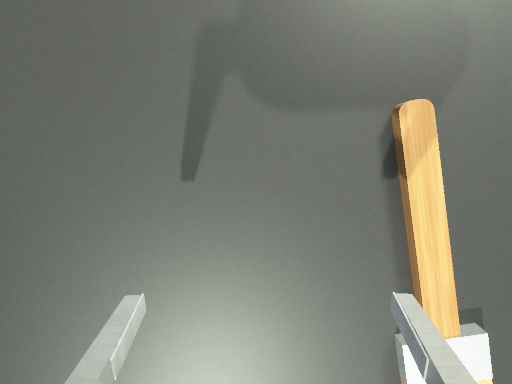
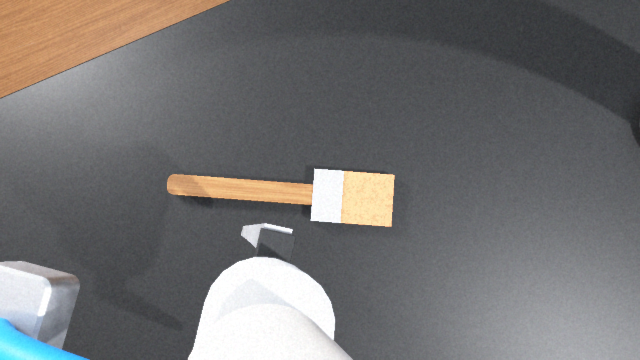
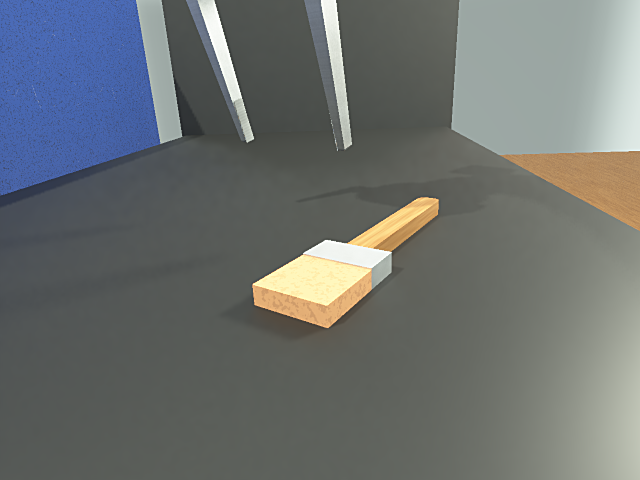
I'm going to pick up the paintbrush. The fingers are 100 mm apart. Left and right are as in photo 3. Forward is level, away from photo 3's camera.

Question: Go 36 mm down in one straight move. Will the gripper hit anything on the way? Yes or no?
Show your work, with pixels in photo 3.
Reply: Path of the gripper's tip: (291, 144) to (294, 189)
Height above the table: 64 mm to 28 mm
Nothing is in the way.
Answer: No
